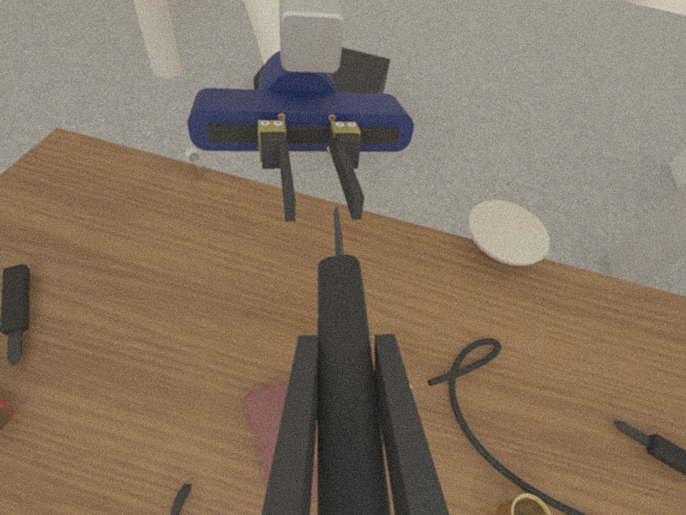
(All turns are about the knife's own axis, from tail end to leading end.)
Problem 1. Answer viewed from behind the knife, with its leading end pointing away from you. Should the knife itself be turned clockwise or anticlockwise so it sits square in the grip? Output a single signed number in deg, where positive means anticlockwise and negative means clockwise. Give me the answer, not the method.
-8
